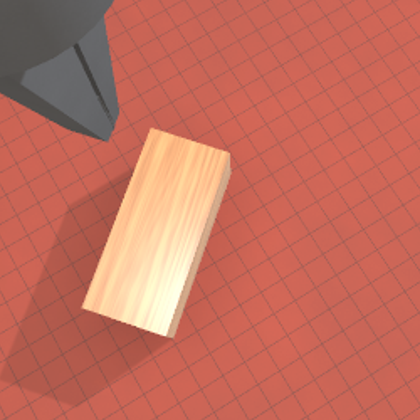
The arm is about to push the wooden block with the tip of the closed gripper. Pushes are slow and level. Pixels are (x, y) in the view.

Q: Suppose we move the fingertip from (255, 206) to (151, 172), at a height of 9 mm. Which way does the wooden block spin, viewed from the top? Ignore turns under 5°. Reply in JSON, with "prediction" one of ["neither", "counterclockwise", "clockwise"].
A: {"prediction": "counterclockwise"}
